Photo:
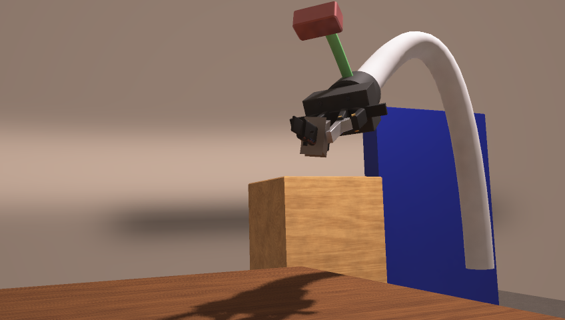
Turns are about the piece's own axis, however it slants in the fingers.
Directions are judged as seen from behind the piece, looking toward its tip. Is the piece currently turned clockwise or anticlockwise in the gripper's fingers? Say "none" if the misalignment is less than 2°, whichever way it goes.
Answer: Anticlockwise
